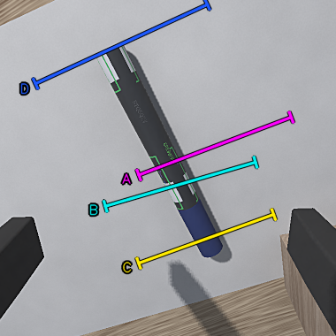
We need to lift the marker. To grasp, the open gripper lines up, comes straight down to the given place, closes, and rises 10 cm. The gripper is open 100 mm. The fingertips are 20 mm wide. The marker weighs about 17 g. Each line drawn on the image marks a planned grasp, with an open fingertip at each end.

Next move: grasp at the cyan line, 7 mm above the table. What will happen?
It's held firmly, and lifts cleanly.
